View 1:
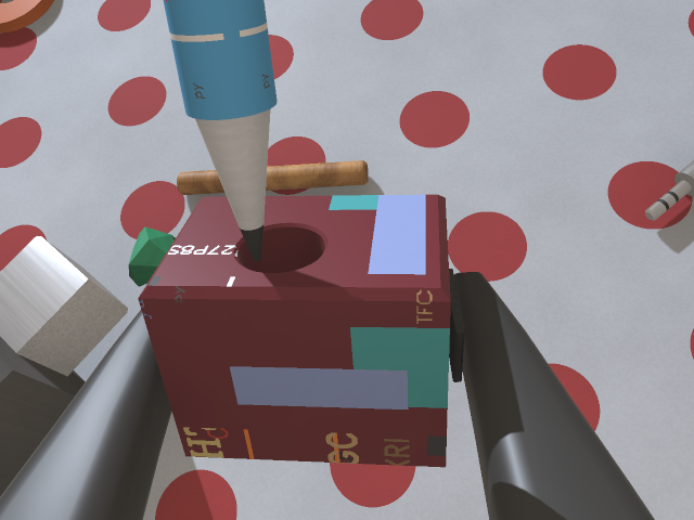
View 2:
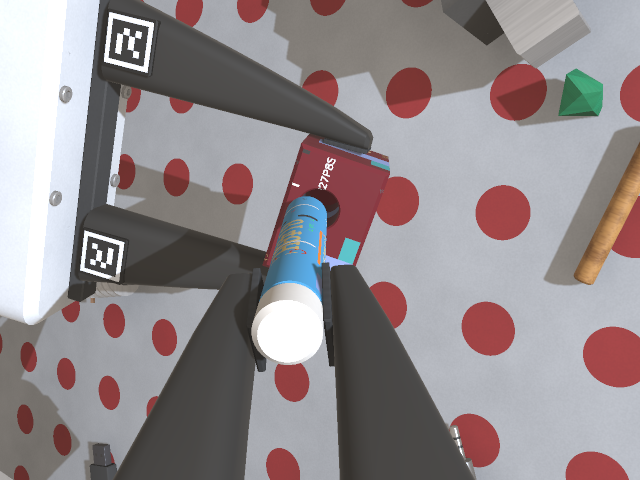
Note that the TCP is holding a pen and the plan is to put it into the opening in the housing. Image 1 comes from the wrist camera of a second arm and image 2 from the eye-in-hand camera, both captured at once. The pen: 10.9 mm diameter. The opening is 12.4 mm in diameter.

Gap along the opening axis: 0.1 mm
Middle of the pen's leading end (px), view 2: (309, 197)
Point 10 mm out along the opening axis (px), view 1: (271, 181)
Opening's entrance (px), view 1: (280, 246)
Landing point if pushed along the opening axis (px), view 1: (257, 260)
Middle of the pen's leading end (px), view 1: (257, 259)

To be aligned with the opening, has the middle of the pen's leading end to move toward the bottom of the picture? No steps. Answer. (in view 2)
Yes
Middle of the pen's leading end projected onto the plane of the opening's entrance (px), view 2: (309, 197)
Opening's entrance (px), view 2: (318, 209)
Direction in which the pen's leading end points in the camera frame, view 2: [0.02, -0.30, 0.95]

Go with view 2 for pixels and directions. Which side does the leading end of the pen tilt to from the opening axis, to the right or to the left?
Left

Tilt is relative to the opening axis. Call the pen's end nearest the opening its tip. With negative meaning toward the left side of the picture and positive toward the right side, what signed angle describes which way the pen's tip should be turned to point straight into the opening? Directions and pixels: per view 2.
+4.1°

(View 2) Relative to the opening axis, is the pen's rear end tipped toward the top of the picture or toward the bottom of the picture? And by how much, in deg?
Down, 0.2°
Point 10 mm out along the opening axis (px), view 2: (314, 218)
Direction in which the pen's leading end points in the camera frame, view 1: [0.08, 0.87, 0.48]
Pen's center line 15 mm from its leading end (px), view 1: (239, 154)
